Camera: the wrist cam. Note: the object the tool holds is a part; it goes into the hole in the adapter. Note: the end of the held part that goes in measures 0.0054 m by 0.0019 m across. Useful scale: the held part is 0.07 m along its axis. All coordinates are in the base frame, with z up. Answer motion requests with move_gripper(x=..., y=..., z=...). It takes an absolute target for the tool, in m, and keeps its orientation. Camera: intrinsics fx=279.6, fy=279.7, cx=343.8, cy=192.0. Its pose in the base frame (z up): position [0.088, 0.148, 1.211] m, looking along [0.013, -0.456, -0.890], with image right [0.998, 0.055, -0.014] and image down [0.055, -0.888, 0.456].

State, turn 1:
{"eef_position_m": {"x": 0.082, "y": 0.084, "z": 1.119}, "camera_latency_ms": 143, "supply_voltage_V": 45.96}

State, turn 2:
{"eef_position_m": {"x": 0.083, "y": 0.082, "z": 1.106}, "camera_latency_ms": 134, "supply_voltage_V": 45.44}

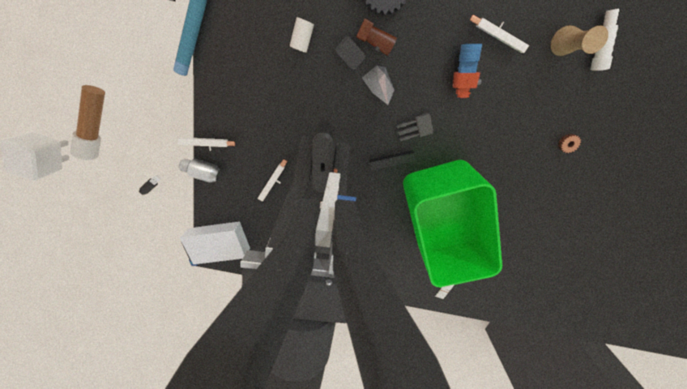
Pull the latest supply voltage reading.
45.44 V
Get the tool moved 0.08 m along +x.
move_gripper(x=0.163, y=0.082, z=1.106)
